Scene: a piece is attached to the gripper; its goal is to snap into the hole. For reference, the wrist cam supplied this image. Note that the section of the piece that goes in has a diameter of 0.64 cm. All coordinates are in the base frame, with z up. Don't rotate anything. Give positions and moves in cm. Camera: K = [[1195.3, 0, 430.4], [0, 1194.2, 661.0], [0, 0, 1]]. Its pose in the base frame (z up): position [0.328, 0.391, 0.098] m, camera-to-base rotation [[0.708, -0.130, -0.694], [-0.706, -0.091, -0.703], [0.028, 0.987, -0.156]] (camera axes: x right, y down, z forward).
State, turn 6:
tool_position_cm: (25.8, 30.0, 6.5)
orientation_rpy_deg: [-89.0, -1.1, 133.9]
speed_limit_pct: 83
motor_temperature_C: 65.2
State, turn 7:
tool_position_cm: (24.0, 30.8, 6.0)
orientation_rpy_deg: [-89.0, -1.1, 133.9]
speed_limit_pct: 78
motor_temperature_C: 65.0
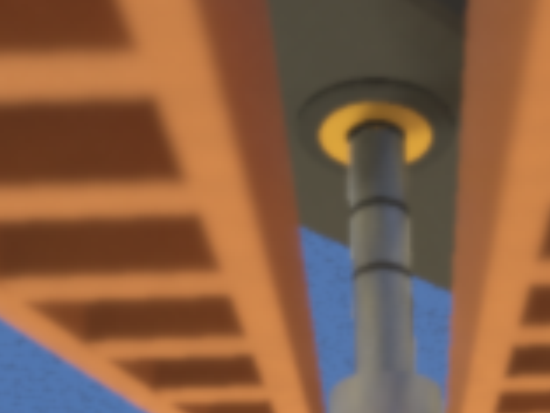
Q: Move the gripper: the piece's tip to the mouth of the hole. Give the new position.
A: (23.8, 30.6, 5.8)
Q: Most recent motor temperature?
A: 65.0 C
